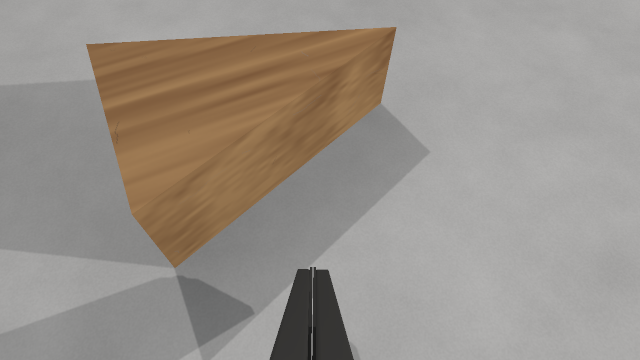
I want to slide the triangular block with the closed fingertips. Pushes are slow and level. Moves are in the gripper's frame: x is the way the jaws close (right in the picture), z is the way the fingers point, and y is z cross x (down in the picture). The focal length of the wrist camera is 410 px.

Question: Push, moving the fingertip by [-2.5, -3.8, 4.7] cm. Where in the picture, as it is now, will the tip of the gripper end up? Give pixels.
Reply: [245, 120]

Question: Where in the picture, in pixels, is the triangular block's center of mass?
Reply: [225, 123]

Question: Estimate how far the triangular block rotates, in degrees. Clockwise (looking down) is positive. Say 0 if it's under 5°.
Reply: -15

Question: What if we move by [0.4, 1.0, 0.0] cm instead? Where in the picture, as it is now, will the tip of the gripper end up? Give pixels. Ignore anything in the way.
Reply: [327, 316]

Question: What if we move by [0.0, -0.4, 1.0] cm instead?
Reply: [313, 256]

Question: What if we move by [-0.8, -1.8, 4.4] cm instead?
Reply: [291, 176]
